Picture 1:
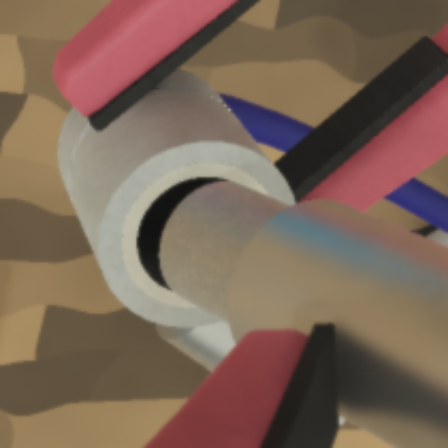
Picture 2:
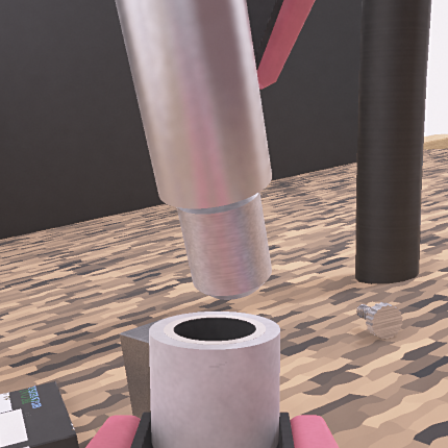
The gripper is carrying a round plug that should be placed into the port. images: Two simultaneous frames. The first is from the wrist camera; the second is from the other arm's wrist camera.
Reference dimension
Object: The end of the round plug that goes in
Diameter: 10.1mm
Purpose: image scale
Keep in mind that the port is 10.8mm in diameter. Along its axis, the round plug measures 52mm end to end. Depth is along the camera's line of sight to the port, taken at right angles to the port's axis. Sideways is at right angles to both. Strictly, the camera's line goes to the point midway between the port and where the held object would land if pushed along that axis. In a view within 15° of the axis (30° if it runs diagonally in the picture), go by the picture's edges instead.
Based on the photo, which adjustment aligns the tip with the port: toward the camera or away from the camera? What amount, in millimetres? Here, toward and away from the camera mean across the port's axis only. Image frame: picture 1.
2.6 mm away
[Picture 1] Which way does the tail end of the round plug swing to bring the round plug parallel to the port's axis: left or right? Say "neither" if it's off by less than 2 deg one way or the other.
Left
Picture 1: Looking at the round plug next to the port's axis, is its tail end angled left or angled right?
Right
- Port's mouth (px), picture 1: (200, 235)
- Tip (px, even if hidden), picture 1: (205, 237)
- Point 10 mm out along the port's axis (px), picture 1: (229, 283)
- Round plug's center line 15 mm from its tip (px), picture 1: (314, 291)
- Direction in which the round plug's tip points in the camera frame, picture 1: [-0.70, -0.18, 0.69]
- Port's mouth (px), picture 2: (214, 328)
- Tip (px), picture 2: (234, 284)
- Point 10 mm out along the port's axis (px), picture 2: (214, 253)
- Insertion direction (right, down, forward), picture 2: [0.00, 0.98, 0.18]
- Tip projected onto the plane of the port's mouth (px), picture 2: (234, 330)
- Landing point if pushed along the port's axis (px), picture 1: (189, 210)
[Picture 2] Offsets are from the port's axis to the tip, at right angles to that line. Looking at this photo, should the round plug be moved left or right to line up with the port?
It should be moved left.
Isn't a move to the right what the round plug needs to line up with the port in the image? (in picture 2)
No
